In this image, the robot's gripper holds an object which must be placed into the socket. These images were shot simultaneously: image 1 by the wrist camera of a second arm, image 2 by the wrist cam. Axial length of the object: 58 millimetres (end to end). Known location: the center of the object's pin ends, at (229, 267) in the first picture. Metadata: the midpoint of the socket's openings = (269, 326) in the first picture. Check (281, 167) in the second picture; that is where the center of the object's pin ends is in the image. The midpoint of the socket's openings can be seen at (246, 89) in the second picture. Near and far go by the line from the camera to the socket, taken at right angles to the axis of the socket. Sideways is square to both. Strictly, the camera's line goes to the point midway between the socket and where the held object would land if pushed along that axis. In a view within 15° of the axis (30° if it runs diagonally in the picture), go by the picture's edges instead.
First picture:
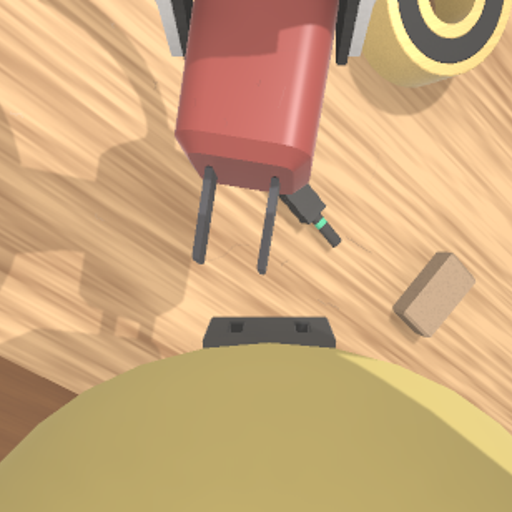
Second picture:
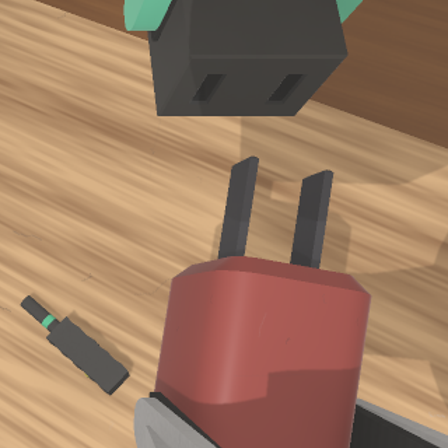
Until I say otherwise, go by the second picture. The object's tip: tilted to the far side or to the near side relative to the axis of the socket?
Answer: Near side

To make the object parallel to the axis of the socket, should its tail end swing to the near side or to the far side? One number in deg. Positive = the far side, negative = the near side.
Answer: -9

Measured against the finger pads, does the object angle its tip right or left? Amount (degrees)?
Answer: 10° right

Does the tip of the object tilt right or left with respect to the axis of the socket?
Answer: Right

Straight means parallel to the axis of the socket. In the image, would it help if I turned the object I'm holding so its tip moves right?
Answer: No

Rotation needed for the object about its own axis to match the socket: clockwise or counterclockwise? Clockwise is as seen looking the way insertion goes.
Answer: Counterclockwise

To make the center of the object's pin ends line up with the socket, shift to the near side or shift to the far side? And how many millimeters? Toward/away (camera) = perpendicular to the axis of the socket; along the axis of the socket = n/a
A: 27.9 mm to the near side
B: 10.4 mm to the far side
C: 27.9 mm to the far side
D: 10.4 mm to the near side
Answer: D

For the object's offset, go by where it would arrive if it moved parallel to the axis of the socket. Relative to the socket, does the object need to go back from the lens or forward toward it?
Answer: Forward toward the lens, 10.4 mm.

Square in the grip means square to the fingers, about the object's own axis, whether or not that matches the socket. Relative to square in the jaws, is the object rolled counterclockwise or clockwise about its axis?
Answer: Clockwise

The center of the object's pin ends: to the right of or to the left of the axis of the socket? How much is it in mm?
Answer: 3.2 mm right

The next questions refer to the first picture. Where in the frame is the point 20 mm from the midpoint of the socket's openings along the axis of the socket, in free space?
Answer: (269, 217)

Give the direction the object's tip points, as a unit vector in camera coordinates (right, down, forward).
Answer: [-0.17, 0.98, 0.12]

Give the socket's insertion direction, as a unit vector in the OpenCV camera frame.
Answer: [0.00, 0.92, 0.38]

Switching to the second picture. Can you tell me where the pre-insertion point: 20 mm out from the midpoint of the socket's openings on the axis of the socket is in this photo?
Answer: (264, 200)

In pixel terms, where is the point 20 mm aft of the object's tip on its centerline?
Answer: (264, 283)

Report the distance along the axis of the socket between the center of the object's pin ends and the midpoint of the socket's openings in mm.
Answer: 10.0 mm

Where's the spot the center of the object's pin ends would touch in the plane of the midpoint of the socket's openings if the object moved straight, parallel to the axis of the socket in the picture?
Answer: (272, 116)

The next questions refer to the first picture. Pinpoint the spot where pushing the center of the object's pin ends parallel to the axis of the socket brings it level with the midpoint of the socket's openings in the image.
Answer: (230, 317)
